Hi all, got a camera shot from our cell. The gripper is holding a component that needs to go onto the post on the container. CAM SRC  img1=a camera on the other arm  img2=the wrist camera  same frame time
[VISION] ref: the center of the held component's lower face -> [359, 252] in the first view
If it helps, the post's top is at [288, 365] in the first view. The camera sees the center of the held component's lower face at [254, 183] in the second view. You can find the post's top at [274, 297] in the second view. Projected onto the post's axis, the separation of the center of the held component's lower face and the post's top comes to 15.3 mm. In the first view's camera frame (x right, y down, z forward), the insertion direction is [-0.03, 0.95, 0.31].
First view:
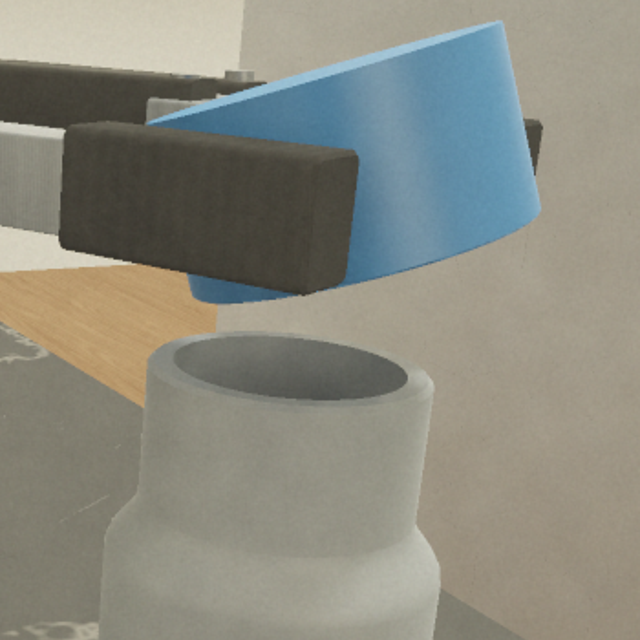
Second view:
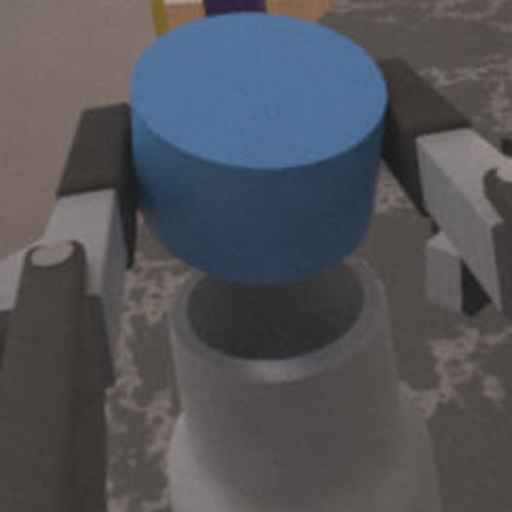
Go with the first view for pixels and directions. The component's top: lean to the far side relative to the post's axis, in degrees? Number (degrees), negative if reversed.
1.5

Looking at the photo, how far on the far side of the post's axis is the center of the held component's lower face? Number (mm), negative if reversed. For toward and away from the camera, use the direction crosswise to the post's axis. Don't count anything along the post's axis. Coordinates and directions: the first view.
-3.4

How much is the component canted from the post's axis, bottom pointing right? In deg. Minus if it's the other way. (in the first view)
19.0

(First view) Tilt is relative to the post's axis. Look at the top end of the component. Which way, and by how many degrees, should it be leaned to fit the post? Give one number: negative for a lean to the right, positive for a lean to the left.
-19.0°

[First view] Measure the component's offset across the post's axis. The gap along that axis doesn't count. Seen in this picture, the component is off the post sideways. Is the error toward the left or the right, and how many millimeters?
Toward the right, 6.8 mm
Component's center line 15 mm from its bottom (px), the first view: [330, 126]
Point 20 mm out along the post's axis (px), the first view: [305, 203]
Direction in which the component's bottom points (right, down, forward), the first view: [0.28, 0.94, 0.20]
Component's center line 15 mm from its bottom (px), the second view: [255, 110]
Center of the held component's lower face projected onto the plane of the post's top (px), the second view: [267, 269]
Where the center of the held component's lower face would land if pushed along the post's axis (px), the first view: [344, 378]
